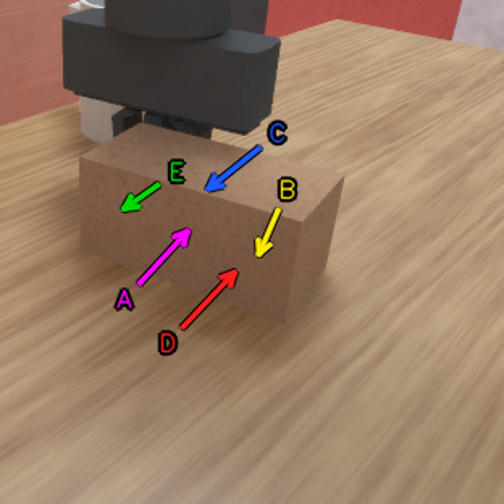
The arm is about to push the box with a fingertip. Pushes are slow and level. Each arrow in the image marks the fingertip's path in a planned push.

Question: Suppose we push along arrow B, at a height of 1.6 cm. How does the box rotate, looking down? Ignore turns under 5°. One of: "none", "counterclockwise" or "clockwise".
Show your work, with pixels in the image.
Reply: The push goes from (278, 209) to (259, 254).
In the image, it goes mostly down.
The center of mass is at (205, 213). Projected to the push's height, it's at (203, 231).
The push's line passes right of the center of mass.
Pushing down, right of the center of mass, turns it clockwise.
Answer: clockwise
